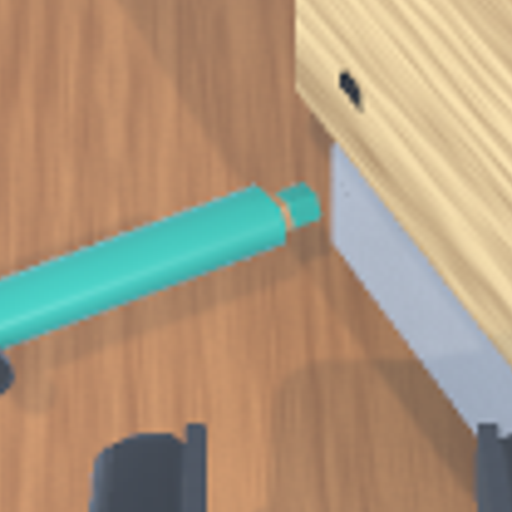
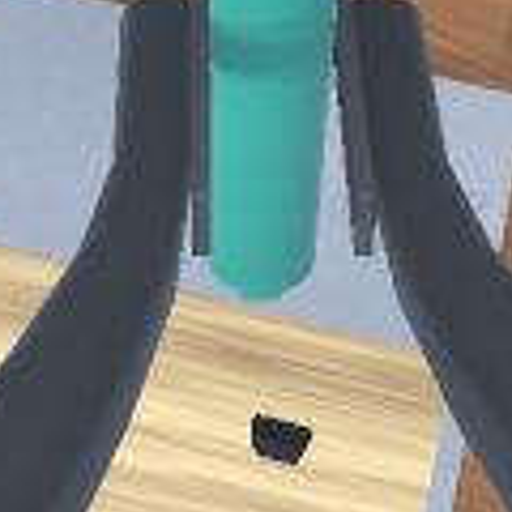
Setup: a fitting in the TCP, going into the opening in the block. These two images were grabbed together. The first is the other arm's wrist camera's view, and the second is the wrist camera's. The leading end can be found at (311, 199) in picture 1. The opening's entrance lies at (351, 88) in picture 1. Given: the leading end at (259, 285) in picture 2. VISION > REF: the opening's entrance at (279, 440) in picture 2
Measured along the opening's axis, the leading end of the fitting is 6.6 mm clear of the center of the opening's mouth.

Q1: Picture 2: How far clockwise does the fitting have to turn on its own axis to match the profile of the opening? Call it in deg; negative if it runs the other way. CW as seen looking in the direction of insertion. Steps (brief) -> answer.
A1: Across its leading end, its midline runs from (232, 286) to (287, 285)
Matched to the opening, that would run from (232, 279) to (286, 292)
So it's rolled about 16° counterclockwise
=> 16
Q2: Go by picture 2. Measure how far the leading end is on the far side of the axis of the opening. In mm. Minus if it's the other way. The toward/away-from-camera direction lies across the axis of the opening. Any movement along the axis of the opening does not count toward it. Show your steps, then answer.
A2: Picture 2: leading end at (259, 285), opening at (279, 440)
Picture 1: leading end at (311, 199), opening at (351, 88)
Let g be the gap along the axis, d the offset away from picture 2's camera, and s the offset to the right in picture 2
s ≈ -2.3 mm
In picture 2 it looks 11.3 mm out along the axis: 0.34 g + 0.94 d + 0.02 s = 11.3
In picture 1 it looks 7.6 mm out along the axis: 0.93 g + 0.22 d + 0.29 s = 7.6
Solving: g = 6.6 mm, d = 9.7 mm
=> 9.7
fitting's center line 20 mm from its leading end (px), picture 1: (133, 265)
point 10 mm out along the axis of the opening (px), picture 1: (263, 120)
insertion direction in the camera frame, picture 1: [0.90, -0.31, 0.32]
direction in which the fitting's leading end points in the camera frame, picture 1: [0.90, -0.31, 0.32]
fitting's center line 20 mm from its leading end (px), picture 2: (265, 170)
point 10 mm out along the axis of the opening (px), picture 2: (283, 392)
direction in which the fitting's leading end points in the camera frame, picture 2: [0.02, 0.62, 0.78]
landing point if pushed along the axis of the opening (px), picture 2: (257, 319)
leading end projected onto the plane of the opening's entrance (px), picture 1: (367, 177)
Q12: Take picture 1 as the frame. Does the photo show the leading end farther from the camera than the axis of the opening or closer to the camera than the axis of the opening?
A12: farther
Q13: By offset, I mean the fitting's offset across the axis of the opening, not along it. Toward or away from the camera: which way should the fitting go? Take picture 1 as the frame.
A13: Toward the camera
